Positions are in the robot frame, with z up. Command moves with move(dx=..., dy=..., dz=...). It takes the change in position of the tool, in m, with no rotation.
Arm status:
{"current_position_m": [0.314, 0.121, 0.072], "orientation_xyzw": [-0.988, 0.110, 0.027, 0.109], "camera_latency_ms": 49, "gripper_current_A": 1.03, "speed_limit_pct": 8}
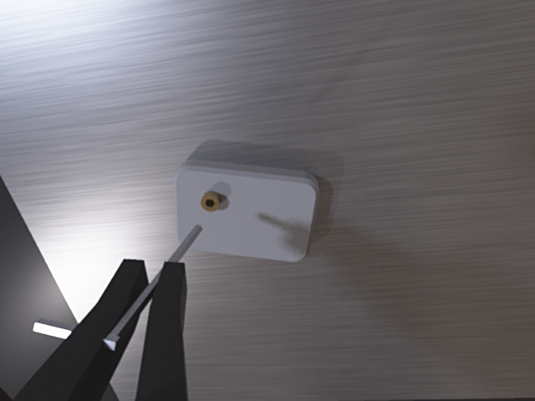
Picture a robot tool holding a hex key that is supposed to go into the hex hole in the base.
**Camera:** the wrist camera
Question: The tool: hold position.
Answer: move(dx=0.000, dy=0.000, dz=0.000)
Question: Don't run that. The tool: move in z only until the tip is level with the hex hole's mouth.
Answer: move(dx=0.000, dy=0.000, dz=-0.024)
